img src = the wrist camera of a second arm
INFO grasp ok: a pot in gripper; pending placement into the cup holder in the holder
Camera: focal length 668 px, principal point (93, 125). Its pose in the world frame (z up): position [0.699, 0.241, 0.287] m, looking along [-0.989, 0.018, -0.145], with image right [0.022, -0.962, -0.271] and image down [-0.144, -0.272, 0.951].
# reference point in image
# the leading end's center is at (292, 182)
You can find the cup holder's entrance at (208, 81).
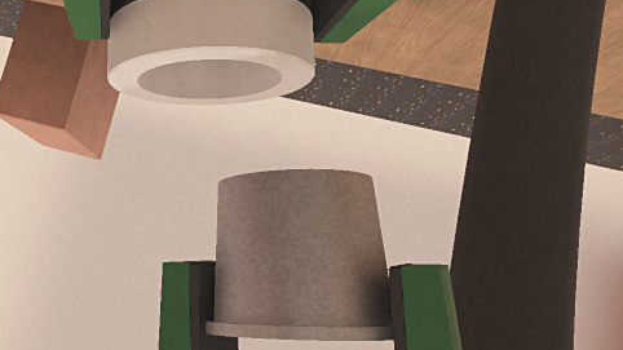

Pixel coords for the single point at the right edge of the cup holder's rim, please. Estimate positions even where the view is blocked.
(282, 78)
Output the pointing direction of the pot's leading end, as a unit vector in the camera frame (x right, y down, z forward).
[0.01, -0.97, 0.25]
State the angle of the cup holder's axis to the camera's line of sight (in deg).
74.0°
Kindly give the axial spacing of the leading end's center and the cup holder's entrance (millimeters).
22 mm
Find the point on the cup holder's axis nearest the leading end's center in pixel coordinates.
(210, 187)
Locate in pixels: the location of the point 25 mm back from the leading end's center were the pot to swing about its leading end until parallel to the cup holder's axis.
(298, 321)
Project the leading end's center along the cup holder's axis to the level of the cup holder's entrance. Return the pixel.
(288, 68)
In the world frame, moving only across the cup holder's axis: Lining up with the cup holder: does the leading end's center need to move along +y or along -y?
+y
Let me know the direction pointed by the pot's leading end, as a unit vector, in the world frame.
[-0.10, 0.26, -0.96]
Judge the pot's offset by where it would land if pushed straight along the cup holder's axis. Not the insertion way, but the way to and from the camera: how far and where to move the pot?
7 mm farther from the camera
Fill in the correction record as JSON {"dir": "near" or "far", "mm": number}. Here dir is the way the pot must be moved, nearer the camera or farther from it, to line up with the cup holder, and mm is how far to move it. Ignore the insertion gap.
{"dir": "far", "mm": 7}
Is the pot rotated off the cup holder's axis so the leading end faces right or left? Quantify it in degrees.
Left, 1.2°
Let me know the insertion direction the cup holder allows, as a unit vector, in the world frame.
[-0.07, 0.25, -0.97]
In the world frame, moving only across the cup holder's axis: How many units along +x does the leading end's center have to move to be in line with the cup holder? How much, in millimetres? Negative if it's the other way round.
-10
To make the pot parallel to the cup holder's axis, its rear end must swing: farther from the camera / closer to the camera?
Farther
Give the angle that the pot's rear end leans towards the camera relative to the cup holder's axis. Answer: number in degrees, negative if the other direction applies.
1.9
